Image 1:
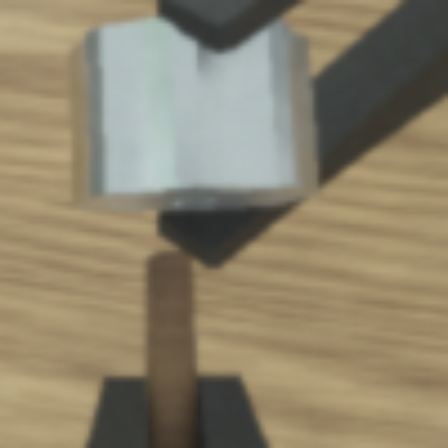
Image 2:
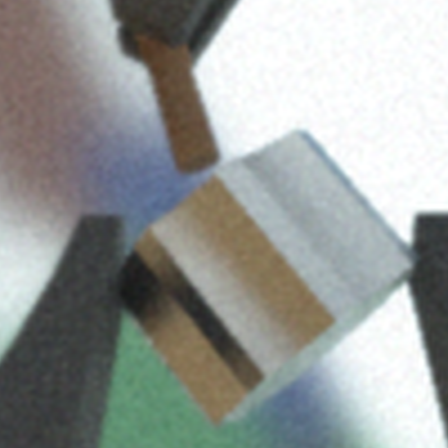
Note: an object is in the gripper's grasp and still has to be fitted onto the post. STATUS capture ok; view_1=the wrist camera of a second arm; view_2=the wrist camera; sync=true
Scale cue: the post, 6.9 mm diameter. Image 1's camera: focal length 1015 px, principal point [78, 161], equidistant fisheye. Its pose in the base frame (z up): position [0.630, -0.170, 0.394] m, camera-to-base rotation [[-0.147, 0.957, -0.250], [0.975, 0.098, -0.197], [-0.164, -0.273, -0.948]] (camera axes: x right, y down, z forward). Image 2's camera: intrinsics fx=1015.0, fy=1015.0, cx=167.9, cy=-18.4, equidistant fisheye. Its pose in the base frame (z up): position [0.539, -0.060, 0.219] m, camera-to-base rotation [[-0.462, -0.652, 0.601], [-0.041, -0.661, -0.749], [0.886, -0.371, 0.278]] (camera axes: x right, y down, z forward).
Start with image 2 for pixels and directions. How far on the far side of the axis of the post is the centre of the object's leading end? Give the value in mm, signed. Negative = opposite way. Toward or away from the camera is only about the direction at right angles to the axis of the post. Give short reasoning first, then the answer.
Image 2: leading end at [215, 214], post at [199, 164]
Image 1: leading end at [195, 201], post at [169, 260]
Let g be the gap along the axis, d the offset away from image 2's camera, and s the offset to the right in image 2
s ≈ 0.2 mm
In image 2 it looks 7.2 mm out along the axis: 0.94 g + 0.35 d = 7.2
In image 1 it looks 4.1 mm across the axis (right is positive): -1.0 d + 0.1 s = 4.1
Solving: g = 9.2 mm, d = -4.1 mm
So: -4.1
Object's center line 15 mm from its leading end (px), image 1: [191, 99]
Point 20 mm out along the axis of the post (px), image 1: [165, 137]
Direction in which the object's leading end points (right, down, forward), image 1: [0.03, 0.99, -0.13]
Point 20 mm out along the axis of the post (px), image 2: [239, 293]
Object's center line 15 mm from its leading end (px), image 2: [284, 298]
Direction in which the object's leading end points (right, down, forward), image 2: [-0.59, -0.68, 0.43]
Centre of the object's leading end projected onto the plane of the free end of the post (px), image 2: [197, 153]
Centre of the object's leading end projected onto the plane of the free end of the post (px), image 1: [198, 260]
